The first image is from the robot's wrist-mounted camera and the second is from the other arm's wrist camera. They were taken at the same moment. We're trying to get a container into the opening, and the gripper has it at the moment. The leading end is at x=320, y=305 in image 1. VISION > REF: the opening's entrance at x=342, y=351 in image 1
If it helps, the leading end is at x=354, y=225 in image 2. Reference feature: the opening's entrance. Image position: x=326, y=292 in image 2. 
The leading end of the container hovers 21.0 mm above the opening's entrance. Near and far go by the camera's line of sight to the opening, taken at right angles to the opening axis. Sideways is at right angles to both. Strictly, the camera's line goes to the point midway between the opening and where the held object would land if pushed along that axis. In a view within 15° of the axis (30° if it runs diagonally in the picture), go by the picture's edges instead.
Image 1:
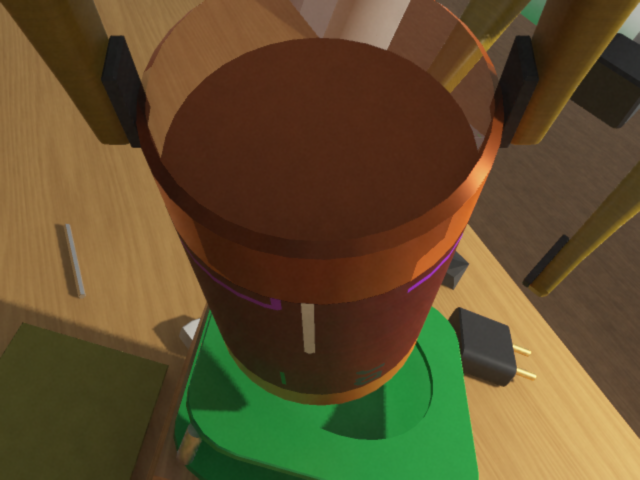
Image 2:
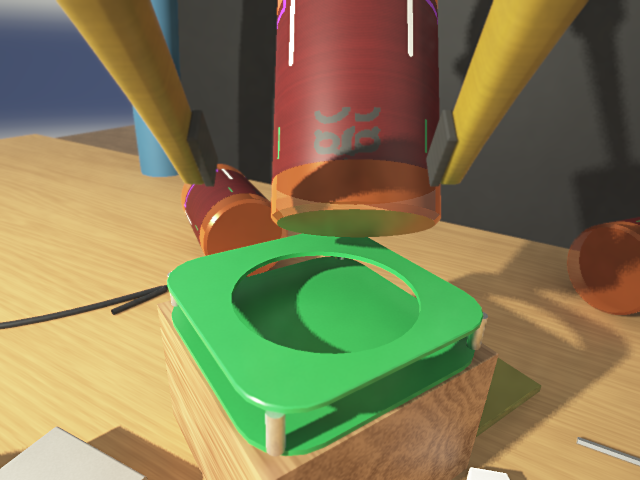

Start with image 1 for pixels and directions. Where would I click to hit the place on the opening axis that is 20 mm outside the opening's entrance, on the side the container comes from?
x=366, y=311
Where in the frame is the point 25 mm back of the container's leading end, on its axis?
x=320, y=271
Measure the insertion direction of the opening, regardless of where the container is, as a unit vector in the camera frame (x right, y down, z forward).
[-0.36, 0.75, 0.56]
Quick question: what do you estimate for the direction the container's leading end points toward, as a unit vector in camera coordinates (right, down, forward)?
[0.00, 0.46, 0.89]
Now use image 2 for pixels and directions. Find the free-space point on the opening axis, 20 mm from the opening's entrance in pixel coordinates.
x=328, y=242
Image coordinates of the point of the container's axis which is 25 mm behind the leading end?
x=355, y=160
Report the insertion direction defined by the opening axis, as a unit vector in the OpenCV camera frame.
[-0.04, 0.90, 0.44]
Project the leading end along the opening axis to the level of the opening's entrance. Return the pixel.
x=350, y=275
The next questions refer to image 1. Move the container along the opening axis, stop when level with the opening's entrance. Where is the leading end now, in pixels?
x=296, y=349
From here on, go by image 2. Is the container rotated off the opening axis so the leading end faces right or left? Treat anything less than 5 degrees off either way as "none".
none
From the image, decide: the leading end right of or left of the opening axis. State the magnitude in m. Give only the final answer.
right, 0.009 m
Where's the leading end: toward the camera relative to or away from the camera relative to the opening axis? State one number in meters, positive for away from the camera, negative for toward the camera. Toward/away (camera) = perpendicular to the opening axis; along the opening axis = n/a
0.014
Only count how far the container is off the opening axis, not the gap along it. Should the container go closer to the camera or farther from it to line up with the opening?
Closer
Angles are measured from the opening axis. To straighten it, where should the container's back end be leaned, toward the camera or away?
It should be leaned toward the camera.
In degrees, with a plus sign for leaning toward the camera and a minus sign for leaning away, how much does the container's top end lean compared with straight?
-33°
